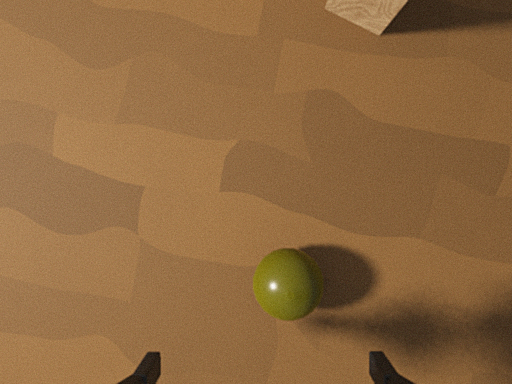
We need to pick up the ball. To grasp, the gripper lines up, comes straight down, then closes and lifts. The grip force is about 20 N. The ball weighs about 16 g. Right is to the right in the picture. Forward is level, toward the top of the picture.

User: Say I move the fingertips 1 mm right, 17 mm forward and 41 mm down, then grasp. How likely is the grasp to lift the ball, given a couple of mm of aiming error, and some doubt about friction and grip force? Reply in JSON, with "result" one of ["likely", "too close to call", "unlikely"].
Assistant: {"result": "likely"}

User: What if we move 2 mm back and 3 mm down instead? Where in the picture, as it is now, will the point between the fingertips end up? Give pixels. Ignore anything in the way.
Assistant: (264, 363)
